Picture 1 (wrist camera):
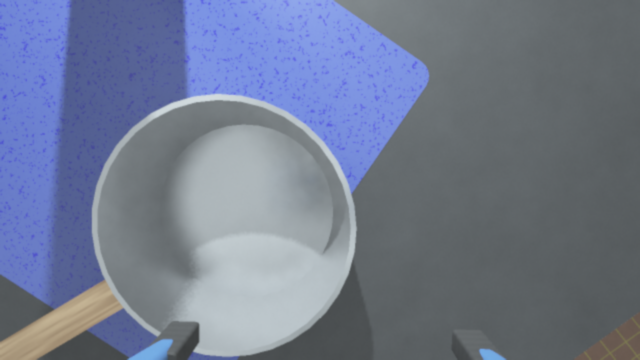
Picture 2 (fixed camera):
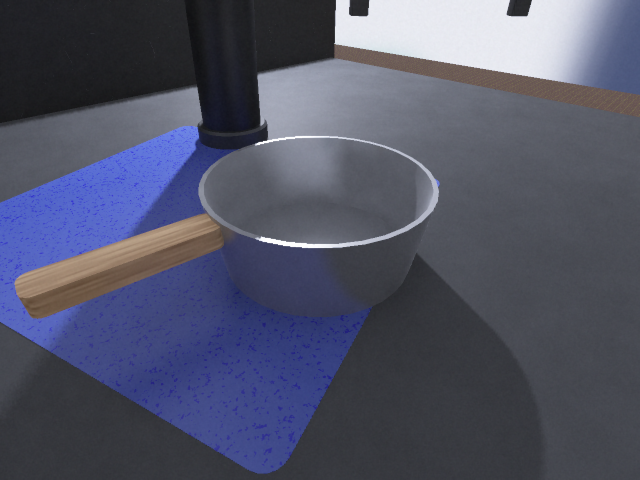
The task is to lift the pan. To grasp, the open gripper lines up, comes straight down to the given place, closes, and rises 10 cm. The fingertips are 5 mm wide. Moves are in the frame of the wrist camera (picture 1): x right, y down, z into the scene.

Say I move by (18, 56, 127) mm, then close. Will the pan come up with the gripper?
No.

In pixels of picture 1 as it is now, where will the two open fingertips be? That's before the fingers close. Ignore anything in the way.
(290, 331) and (406, 334)

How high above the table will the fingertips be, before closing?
43 mm
